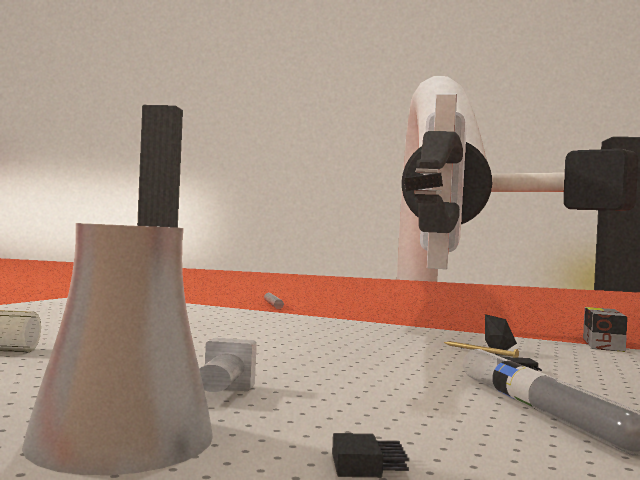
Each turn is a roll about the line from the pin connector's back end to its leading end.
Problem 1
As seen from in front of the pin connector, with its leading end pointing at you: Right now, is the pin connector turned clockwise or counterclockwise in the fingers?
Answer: counterclockwise
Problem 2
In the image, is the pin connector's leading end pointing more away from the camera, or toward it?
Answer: toward
